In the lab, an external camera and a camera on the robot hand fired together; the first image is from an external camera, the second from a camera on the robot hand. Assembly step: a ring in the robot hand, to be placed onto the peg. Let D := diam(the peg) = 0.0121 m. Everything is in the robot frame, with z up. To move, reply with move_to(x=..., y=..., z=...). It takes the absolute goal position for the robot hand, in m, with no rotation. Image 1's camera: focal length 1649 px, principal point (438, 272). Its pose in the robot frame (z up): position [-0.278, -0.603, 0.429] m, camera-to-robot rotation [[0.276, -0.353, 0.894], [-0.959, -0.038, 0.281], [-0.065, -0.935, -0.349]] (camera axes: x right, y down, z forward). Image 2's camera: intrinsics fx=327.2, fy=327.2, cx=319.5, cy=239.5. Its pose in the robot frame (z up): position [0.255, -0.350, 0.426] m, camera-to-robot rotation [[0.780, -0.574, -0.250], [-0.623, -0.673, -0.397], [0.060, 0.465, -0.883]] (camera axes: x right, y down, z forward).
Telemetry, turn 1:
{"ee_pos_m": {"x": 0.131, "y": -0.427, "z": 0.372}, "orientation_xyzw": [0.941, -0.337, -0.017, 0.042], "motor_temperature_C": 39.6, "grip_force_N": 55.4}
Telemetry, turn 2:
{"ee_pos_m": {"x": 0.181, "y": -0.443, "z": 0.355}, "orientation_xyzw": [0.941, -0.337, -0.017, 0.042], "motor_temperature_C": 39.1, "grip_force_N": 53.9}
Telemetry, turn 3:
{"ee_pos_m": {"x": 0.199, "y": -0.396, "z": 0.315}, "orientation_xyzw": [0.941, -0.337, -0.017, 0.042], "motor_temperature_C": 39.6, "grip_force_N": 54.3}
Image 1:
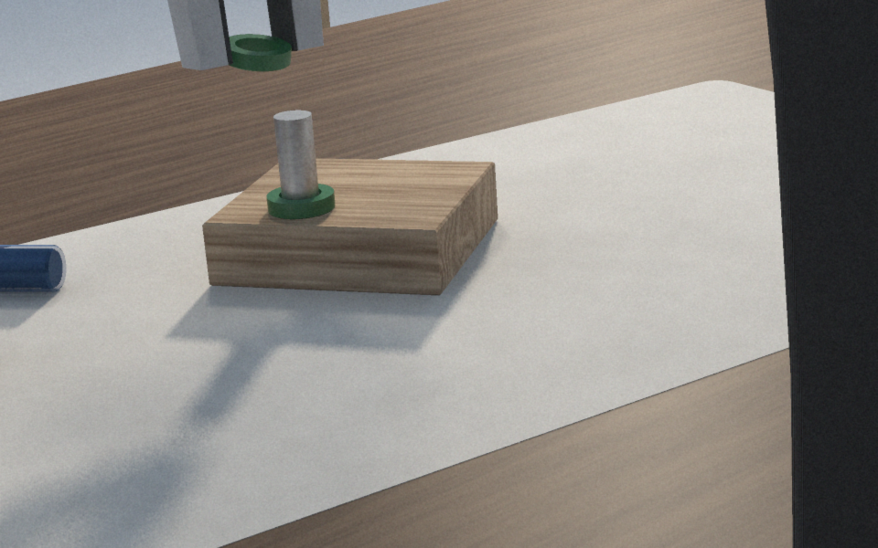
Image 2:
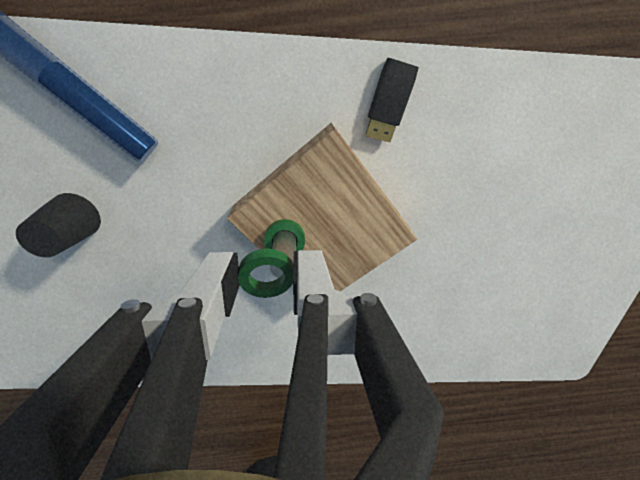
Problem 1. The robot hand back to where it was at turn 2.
move_to(x=0.181, y=-0.443, z=0.355)
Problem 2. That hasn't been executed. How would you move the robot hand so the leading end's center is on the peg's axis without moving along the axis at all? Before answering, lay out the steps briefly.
Now at {"x": 0.199, "y": -0.396, "z": 0.315}
Move by {"x": -0.002, "y": -0.011, "z": 0.000}
x: 0.199 - 0.002 = 0.197
y: -0.396 - 0.011 = -0.407
z: 0.315 + 0.000 = 0.315
Answer: move_to(x=0.197, y=-0.407, z=0.315)
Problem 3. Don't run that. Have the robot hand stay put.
move_to(x=0.199, y=-0.396, z=0.315)
